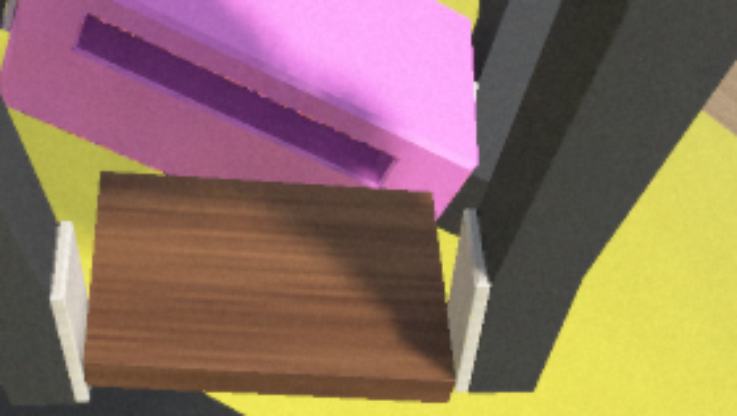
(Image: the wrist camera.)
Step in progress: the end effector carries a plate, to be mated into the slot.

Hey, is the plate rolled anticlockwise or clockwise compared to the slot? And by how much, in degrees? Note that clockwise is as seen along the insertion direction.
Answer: anticlockwise, 20 deg
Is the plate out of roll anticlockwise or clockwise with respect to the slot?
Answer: anticlockwise
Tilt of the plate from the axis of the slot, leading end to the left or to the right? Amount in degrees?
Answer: left, 5 deg
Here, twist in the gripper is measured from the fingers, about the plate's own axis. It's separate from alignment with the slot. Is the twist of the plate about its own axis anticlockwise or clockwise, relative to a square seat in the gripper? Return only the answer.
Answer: clockwise
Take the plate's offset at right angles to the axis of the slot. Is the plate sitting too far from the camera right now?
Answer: Yes
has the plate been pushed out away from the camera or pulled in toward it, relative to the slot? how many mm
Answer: pushed out away from the camera, 6.9 mm
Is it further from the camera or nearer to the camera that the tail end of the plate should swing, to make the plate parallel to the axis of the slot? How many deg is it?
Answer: nearer, 1 deg
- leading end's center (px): [266, 193]
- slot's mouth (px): [240, 106]
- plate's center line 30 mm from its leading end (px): [269, 336]
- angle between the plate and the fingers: 90 deg
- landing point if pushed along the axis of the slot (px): [271, 150]
